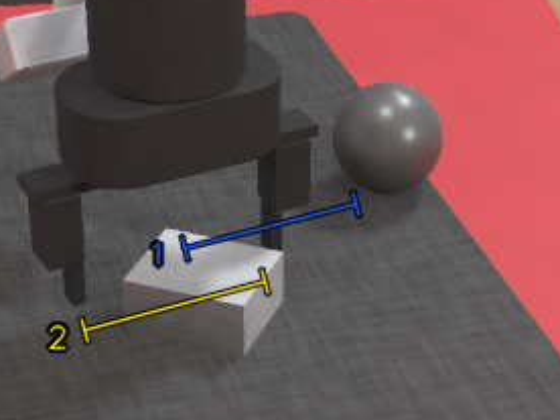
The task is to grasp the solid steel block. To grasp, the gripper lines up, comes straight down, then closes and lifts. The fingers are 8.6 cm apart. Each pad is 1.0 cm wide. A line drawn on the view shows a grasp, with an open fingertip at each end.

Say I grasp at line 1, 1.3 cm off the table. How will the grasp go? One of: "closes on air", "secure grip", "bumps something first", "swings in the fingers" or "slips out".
bumps something first
